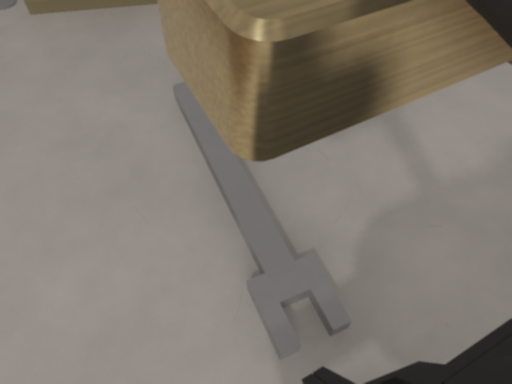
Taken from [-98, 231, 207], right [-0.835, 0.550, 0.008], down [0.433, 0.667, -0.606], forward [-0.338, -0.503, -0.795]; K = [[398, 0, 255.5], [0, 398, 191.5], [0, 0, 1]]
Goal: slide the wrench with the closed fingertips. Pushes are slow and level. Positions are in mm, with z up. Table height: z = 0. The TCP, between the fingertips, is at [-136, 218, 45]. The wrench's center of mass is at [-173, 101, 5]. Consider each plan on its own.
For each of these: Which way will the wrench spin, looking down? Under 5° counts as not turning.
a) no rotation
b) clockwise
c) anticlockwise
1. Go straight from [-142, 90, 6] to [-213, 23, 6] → b
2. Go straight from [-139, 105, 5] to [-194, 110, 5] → c
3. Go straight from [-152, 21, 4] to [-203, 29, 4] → b
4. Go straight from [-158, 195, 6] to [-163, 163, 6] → a
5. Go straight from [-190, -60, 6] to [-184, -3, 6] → a
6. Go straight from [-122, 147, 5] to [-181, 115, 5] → c
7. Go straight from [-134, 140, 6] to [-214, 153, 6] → c
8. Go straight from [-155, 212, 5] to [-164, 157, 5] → a
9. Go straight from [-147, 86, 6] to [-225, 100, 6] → b
